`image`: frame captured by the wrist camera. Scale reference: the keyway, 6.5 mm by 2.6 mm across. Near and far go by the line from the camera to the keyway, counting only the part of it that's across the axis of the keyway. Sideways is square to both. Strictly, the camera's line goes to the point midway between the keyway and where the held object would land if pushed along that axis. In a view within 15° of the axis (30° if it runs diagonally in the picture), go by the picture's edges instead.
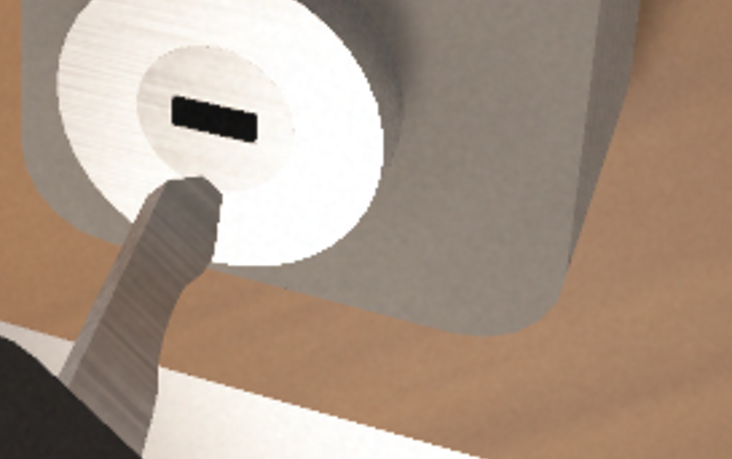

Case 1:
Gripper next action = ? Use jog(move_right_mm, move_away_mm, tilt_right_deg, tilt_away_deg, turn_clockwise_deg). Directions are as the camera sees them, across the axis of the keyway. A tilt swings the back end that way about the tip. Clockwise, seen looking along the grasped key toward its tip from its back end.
jog(-2.1, 3.9, -5, -1, -41)
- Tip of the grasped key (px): (202, 193)
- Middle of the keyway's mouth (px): (214, 119)
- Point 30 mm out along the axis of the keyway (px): (59, 357)
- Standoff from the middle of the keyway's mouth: 1.3 cm
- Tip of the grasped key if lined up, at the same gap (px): (152, 214)
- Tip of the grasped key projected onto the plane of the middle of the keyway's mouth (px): (262, 97)
